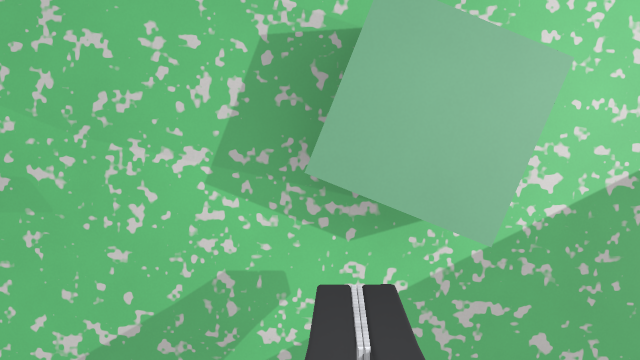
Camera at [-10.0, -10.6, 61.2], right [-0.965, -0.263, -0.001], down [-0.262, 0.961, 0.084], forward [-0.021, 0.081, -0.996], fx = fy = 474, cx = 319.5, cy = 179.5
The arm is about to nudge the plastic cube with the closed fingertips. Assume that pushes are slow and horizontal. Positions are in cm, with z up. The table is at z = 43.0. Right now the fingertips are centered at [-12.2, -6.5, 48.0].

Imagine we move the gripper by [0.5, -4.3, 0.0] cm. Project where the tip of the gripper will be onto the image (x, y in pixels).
[382, 148]

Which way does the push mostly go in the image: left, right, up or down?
up

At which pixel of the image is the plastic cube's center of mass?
[417, 120]

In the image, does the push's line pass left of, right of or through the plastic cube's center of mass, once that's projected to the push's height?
Left of it

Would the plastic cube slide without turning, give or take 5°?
No.

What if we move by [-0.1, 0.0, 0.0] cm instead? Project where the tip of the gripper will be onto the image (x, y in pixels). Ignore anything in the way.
[358, 300]

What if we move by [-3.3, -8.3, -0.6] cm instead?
[543, 49]
